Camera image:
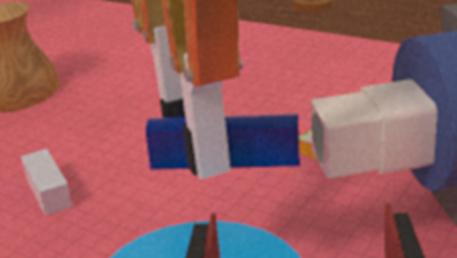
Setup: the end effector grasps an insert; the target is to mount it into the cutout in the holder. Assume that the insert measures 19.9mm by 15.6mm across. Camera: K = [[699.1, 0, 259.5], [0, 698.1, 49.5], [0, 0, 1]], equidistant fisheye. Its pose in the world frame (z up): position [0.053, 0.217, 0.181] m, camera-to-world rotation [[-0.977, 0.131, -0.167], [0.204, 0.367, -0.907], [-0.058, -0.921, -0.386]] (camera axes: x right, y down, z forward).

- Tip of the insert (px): [299, 139]
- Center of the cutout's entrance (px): [319, 139]
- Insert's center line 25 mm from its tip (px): [232, 142]
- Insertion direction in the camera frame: [0.98, -0.13, 0.17]
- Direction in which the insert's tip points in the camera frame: [1.00, -0.04, -0.04]
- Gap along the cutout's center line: 11 mm
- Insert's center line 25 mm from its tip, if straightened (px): [233, 150]
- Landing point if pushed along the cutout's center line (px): [327, 135]
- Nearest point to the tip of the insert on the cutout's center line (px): [292, 143]
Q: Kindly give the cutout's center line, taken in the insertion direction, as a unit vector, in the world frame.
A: [-1.00, 0.00, 0.00]
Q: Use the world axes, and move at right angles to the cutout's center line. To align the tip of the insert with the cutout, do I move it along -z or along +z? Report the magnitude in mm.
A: 8 mm -z
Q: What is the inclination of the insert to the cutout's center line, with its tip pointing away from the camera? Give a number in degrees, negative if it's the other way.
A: -11
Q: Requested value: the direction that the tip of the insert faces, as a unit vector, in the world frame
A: [-0.97, 0.23, -0.01]
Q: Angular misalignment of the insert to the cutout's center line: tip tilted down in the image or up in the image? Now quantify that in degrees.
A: 7 deg down
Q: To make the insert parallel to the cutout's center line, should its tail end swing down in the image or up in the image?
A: Down
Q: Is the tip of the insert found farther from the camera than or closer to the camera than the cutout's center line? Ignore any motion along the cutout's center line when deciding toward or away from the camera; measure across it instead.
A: Closer
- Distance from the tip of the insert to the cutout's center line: 15 mm
